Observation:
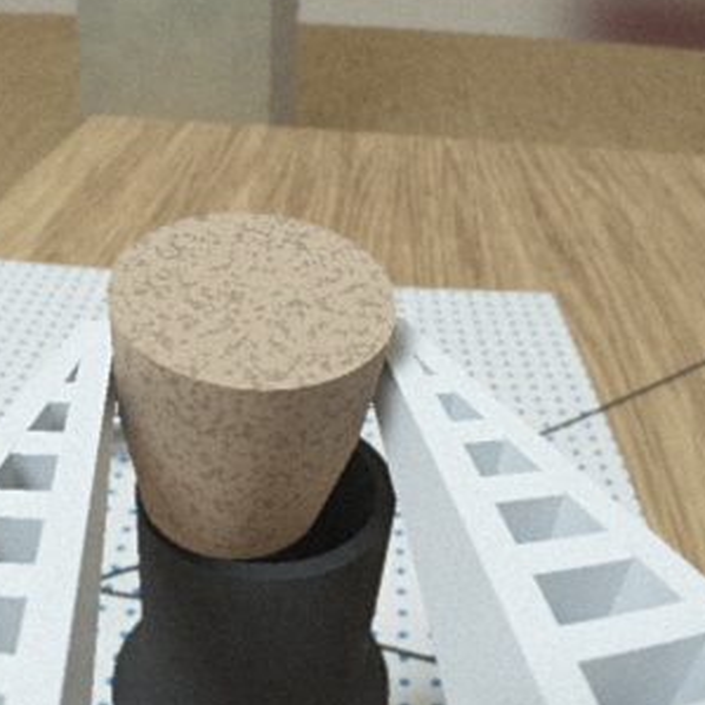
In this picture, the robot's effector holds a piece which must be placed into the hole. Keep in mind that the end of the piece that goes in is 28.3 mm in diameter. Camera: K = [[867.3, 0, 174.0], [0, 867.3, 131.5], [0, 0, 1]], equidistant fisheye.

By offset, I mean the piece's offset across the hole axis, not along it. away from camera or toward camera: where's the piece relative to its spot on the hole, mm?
toward camera, 2.7 mm
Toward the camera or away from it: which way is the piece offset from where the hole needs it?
Toward
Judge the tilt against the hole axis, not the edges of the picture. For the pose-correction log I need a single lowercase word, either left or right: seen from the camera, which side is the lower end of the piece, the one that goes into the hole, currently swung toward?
left
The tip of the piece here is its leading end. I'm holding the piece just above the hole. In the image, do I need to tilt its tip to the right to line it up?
Yes
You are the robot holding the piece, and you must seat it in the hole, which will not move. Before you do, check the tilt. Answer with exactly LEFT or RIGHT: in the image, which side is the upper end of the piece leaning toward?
RIGHT
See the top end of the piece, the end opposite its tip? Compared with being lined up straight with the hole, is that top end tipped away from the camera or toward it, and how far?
Toward the camera, 8 degrees.
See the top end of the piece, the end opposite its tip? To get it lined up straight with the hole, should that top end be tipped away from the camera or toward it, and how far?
Away from the camera, 8 degrees.
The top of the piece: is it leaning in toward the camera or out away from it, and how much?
In toward the camera, 8 degrees
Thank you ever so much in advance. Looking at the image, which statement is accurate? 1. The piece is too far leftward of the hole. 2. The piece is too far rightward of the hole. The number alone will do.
1
